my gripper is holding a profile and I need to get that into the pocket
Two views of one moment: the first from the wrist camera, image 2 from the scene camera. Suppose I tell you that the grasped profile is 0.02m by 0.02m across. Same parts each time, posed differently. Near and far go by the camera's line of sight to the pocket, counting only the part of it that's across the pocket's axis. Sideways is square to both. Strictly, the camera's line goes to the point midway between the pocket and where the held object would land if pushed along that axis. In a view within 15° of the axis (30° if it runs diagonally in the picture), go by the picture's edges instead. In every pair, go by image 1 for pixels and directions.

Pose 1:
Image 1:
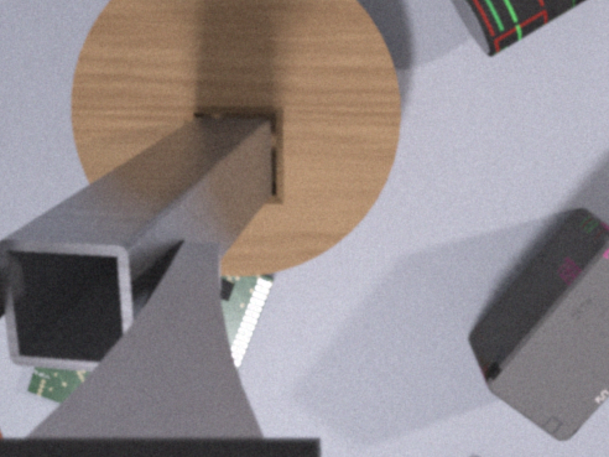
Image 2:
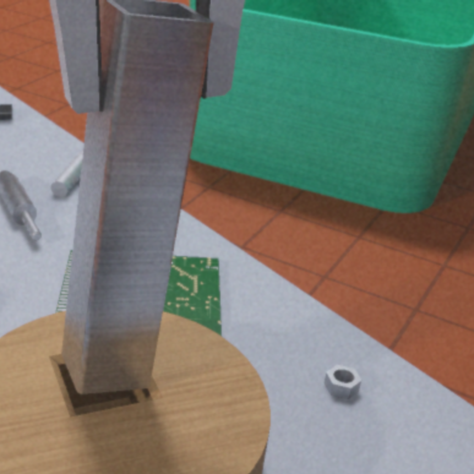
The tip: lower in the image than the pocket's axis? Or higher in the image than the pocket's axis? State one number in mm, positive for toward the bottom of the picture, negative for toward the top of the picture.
+0.1

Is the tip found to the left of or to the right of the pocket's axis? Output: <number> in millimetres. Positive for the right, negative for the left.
-0.2

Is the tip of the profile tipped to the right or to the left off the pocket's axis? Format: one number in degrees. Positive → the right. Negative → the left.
+8
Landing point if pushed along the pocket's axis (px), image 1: x=233, y=156
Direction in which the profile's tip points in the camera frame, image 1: [0.18, -0.29, 0.94]

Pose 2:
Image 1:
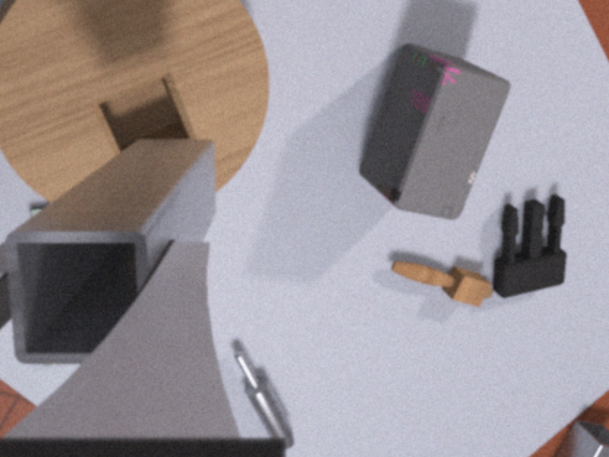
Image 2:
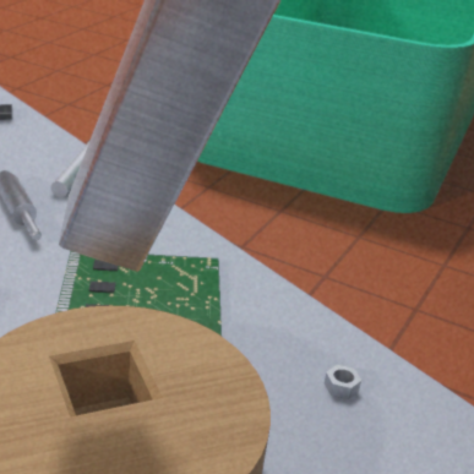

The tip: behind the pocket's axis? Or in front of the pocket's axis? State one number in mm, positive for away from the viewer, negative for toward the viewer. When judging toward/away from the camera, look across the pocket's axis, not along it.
+0.1

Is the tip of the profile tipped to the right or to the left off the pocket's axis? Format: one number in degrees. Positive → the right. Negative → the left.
+12
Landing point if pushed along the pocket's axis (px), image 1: x=146, y=124
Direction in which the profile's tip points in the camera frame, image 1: [0.00, -0.23, 0.97]
